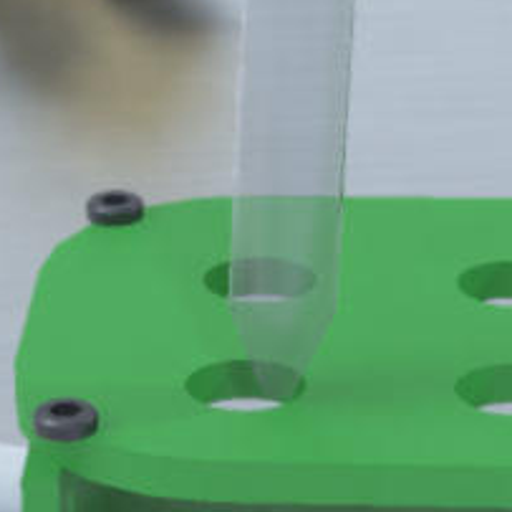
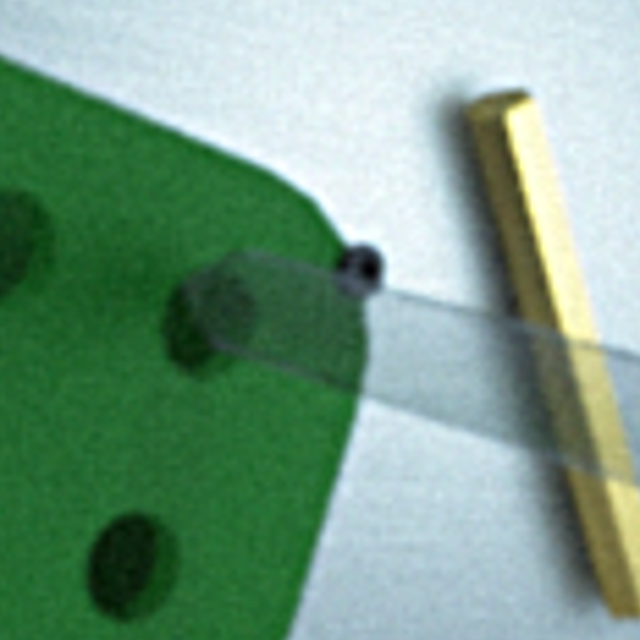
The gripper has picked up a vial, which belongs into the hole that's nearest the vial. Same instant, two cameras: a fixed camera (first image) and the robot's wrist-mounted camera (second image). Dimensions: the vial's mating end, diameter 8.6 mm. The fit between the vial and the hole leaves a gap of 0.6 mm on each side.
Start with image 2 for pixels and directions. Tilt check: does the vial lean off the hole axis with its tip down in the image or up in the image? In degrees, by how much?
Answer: Up, 2°
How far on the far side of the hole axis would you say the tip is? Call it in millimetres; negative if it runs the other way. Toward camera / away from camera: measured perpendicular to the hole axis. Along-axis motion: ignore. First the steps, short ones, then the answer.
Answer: Image 2: tip at (195, 287), hole at (208, 322)
Image 1: tip at (277, 394), hole at (245, 384)
Let g be the gap along the axis, d the offset away from image 2's camera, and s the offset downward in image 2
s ≈ -2.6 mm
In image 2 it looks -1.9 mm out along the axis: 0.59 g + 0.81 d + 0.01 s = -1.9
In image 1 it looks -0.9 mm out along the axis: 0.91 g - 0.01 d + 0.41 s = -0.9
Solving: g = 0.2 mm, d = -2.4 mm
Final answer: -2.4
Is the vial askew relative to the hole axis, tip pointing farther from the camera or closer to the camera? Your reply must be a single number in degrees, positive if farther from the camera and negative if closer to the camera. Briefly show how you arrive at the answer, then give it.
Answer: If it were straight, the vial would be seen about 35° from end-on
It's seen about 32° from end-on
Its back end leans 35 - 32 = 3° closer to the camera, so its tip points farther from the camera
Final answer: +3
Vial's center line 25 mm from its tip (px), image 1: (294, 95)
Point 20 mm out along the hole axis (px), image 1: (243, 150)
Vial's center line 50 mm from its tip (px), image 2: (573, 400)
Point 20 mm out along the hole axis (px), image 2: (353, 360)
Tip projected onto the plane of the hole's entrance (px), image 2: (193, 287)
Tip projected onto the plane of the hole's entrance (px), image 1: (277, 397)
